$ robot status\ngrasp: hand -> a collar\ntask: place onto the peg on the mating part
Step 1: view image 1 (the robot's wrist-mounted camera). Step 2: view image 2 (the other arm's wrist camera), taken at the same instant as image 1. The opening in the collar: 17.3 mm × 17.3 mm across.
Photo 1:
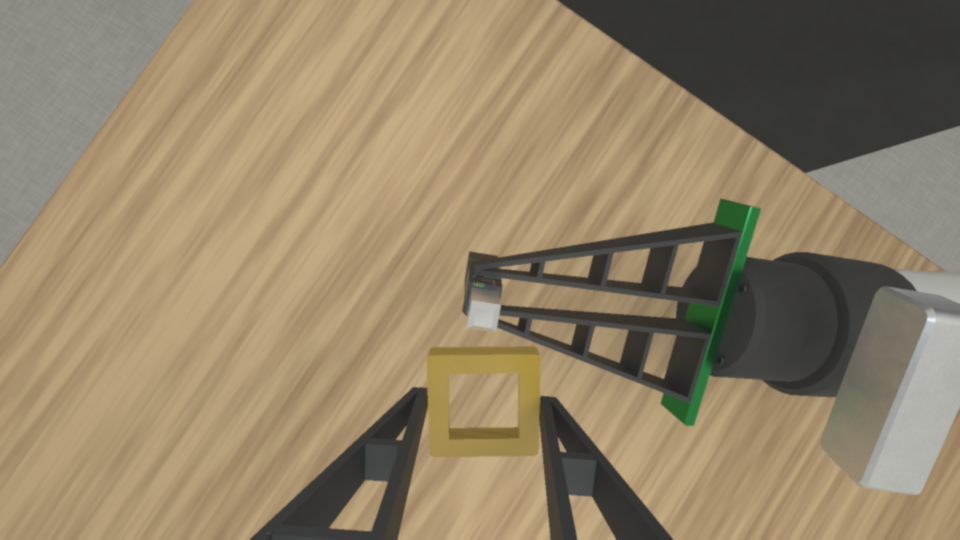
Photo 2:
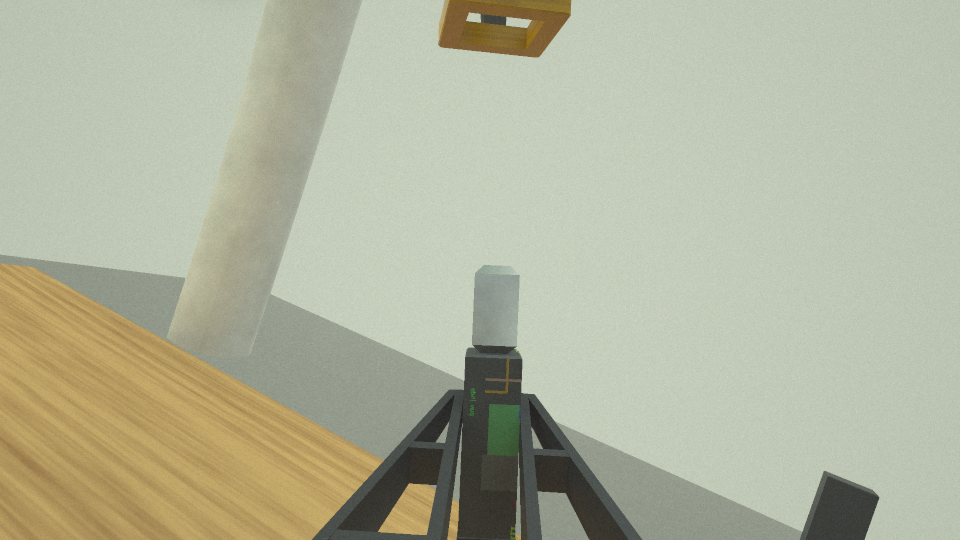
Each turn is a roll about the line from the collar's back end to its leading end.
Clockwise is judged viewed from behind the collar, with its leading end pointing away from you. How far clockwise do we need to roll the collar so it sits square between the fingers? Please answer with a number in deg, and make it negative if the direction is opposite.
3.6
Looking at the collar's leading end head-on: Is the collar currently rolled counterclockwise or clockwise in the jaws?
clockwise
